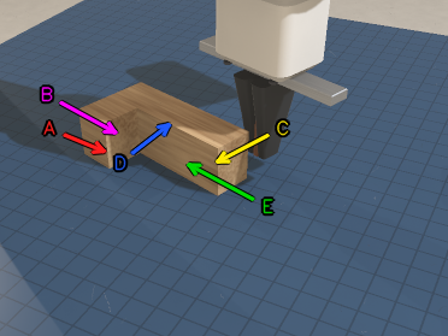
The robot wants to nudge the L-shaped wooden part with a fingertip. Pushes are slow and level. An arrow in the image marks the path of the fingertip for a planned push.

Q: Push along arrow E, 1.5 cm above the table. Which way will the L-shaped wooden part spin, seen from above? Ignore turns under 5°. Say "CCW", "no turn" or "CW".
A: no turn
